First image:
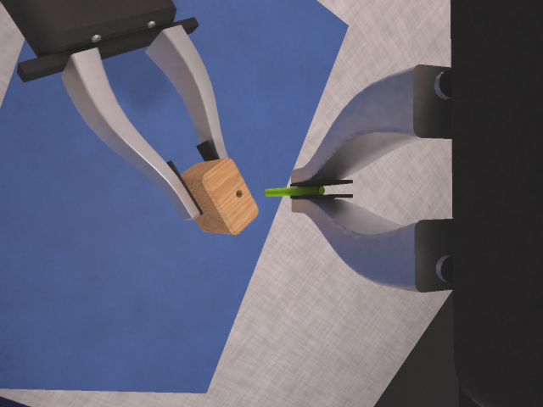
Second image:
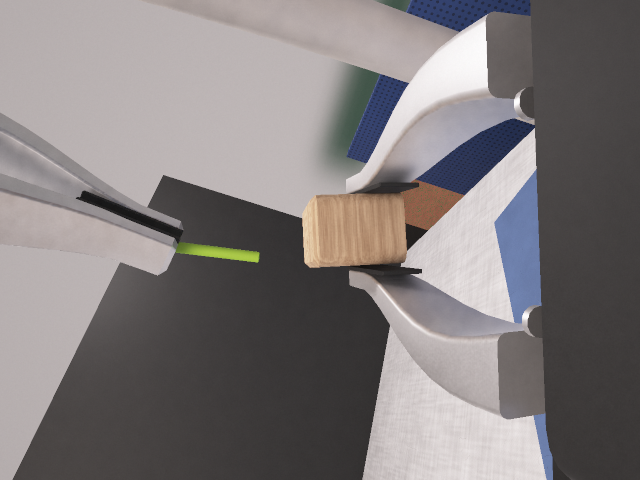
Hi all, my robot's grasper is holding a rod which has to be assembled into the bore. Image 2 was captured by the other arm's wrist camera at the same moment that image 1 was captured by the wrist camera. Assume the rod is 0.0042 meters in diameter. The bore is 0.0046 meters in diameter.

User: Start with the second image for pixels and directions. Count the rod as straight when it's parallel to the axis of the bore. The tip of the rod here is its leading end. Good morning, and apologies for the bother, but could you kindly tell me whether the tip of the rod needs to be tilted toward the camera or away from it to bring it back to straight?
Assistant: Toward
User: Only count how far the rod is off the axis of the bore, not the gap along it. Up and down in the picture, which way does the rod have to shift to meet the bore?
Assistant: Up
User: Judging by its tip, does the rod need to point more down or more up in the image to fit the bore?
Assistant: up
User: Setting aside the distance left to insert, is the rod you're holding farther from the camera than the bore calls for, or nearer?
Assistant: Farther
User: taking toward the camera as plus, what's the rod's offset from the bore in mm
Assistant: -2.2 mm
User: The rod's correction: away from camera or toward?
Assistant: Toward the camera.
